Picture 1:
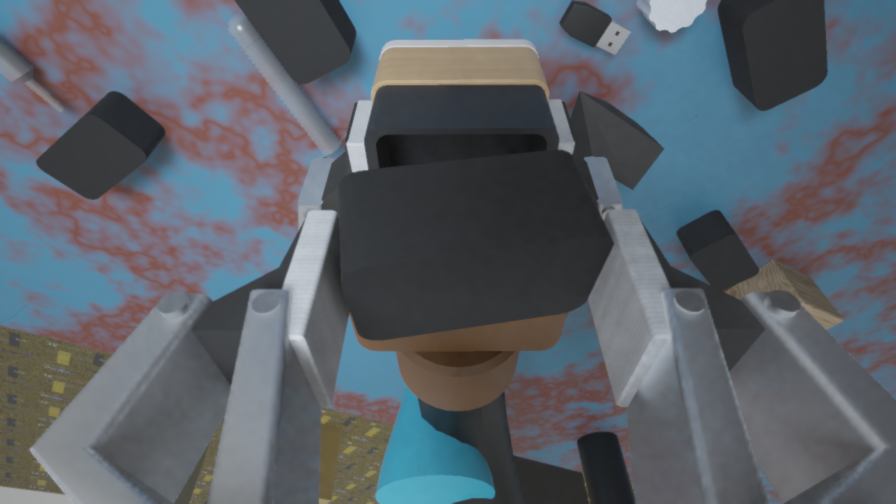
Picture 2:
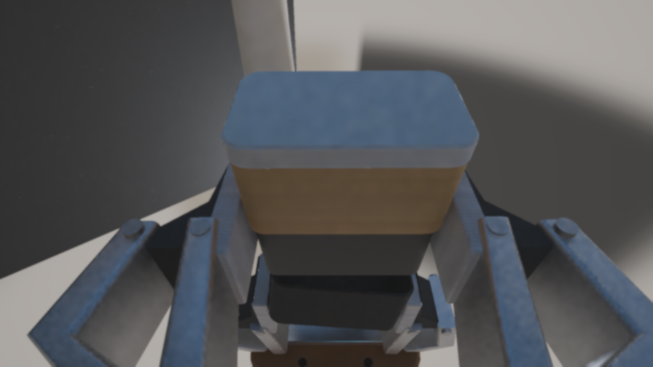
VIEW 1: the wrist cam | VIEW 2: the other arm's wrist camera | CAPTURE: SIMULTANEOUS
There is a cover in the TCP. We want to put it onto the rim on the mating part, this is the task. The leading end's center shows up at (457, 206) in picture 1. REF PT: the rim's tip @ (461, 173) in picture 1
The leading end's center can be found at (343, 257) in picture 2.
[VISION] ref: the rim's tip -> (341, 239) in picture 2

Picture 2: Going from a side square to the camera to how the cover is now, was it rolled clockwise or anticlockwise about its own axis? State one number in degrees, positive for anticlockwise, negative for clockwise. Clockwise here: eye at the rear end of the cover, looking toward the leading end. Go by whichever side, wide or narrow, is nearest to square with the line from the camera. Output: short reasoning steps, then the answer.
Across its leading end, its midline runs from (274, 251) to (408, 264)
Square to the camera, that would run from (279, 237) to (410, 279)
So it's rolled about 16° clockwise
=> -16

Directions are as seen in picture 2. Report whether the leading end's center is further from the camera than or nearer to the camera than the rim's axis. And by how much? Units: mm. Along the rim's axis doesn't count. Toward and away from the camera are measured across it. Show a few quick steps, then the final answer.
Leading end at (343, 257), rim at (341, 239)
Gap along the axis ≈ 17.3 mm
Pushed straight on, it lands at (344, 232)
Its miss has a component of 6.7 px further from the camera
Scale that way ≈ 2.41 px/mm
Offset = 6.7 / 2.41 = 2.8 mm
=> further, 2.8 mm

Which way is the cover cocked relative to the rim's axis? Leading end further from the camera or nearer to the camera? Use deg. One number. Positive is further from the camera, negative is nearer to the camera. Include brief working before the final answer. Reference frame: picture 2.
Leading end at (343, 257)
20 mm back along its center line: (334, 288)
If it were straight, that would be at (342, 281)
The difference has a component of 7.3 px nearer to the camera
At about 2.18 px/mm, that's 7.3 / 2.18 = 3.3 mm
Its rear end leans asin(3.3 / 20) = 9° that way, so its leading end points further from the camera
=> 9

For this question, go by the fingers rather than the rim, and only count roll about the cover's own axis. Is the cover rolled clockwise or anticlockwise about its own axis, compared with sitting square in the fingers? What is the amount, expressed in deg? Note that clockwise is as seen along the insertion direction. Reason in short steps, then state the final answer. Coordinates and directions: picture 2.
Across its leading end, its midline runs from (274, 251) to (408, 264)
Square in the fingers, that would run from (275, 250) to (409, 265)
So it's rolled about 1° clockwise
=> clockwise, 1°

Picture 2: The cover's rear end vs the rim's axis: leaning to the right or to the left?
left

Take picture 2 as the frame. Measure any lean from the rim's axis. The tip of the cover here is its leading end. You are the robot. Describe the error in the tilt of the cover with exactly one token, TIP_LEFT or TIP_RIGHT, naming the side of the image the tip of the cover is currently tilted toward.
TIP_RIGHT

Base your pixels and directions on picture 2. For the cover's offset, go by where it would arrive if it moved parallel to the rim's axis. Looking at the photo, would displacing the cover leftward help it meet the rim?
Yes

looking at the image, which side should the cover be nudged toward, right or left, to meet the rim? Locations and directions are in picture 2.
left
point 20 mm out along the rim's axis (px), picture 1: (462, 223)
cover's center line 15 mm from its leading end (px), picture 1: (470, 257)
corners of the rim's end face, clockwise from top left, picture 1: (361, 128), (562, 127), (546, 211), (375, 212)
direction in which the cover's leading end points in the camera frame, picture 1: [-0.17, -0.81, 0.57]
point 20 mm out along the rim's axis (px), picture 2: (340, 267)
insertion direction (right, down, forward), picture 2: [-0.01, -0.67, -0.74]
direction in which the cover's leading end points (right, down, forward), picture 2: [0.16, -0.77, -0.62]
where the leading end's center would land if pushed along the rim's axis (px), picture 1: (457, 165)

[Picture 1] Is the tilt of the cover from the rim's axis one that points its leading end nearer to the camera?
yes

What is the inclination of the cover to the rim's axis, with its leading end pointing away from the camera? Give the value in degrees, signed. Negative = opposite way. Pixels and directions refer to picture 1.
-9
